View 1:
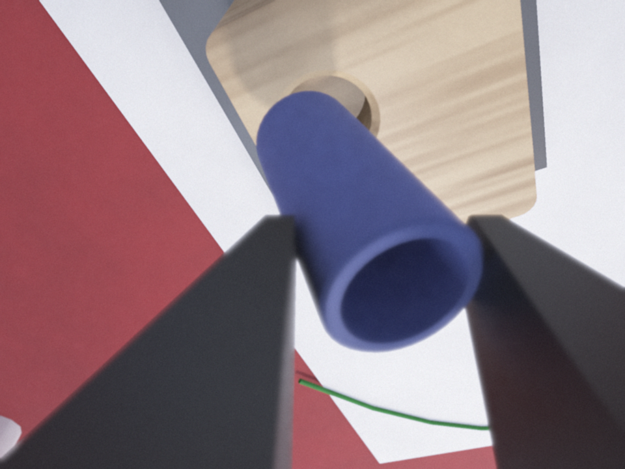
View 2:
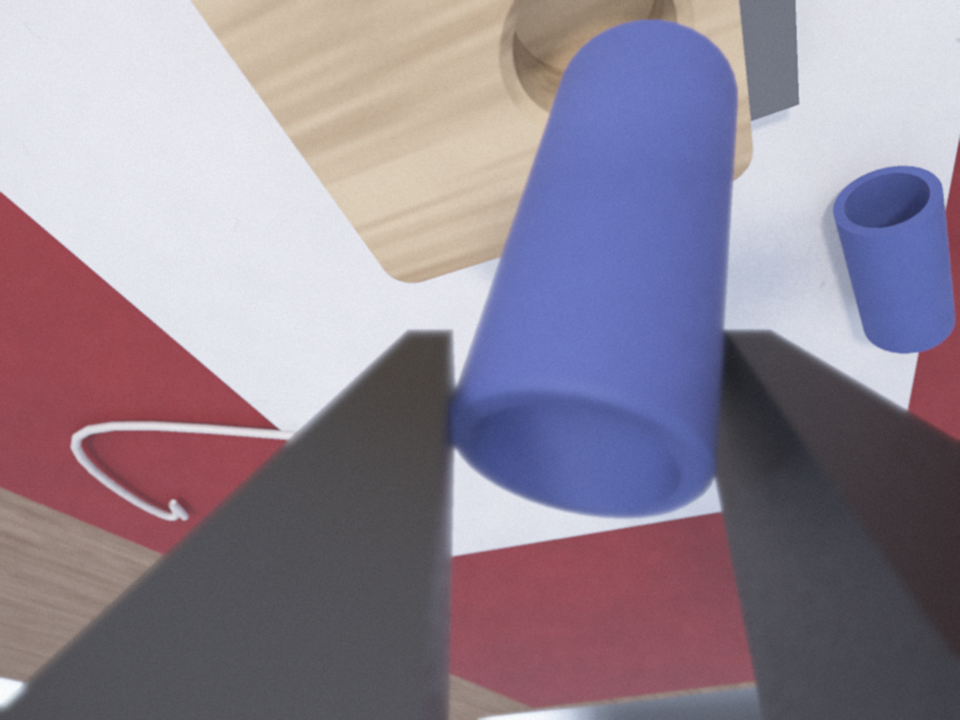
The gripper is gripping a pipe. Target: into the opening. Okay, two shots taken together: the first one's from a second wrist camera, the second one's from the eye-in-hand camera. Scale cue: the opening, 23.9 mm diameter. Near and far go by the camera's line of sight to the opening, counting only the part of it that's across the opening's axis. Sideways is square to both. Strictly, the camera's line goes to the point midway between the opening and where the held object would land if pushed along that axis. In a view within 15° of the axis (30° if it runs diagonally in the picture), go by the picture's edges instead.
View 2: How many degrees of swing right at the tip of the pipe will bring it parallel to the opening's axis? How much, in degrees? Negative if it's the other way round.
-15.7
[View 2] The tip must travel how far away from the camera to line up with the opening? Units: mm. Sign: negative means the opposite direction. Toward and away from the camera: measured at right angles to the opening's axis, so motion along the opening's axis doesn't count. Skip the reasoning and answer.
-3.6
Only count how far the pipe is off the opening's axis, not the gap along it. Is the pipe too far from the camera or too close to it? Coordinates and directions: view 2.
Too far from the camera, by 3.6 mm.
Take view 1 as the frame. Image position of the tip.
(305, 141)
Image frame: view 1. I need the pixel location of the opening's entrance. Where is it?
(326, 124)
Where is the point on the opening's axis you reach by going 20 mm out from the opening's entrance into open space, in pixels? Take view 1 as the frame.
(328, 163)
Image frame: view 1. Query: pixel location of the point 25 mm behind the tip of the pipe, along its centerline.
(338, 192)
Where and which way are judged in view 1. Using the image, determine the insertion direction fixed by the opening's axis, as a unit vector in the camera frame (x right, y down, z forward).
[0.00, -0.64, 0.77]
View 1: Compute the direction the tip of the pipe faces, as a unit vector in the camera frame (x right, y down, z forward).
[-0.26, -0.55, 0.79]
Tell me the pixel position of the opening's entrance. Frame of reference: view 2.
(595, 52)
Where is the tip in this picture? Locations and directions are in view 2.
(643, 108)
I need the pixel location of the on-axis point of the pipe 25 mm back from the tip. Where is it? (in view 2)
(617, 237)
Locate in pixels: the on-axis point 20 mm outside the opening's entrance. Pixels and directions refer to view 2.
(614, 126)
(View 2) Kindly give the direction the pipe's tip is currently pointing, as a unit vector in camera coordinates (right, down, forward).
[0.26, -0.79, 0.55]
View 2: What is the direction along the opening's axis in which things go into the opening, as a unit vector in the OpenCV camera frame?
[0.00, -0.77, 0.64]
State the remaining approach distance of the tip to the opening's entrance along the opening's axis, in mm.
12.7 mm
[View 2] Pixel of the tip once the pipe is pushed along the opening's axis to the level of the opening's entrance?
(629, 63)
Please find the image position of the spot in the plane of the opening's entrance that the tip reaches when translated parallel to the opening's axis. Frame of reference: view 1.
(306, 118)
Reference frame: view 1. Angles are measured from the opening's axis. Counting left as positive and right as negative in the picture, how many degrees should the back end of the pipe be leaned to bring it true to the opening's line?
15.1°
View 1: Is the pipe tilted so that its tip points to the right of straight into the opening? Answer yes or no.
no
